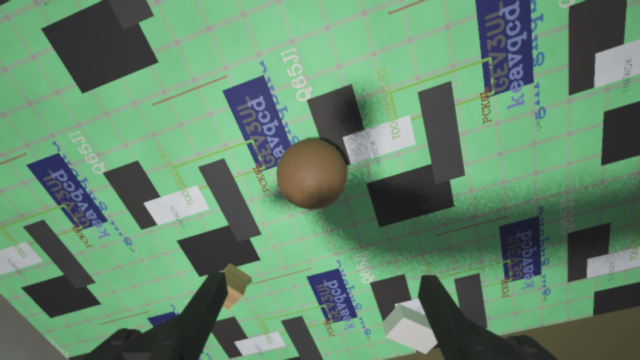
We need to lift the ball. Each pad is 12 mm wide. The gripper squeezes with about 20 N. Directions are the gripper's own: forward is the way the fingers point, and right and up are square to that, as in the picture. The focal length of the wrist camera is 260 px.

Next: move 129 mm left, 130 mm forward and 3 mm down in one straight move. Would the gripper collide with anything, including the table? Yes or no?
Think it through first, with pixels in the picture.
Path of the gripper's tip: (322, 284) to (179, 177)
Height above the table: 177 mm to 47 mm
Nothing is in the way.
Answer: No
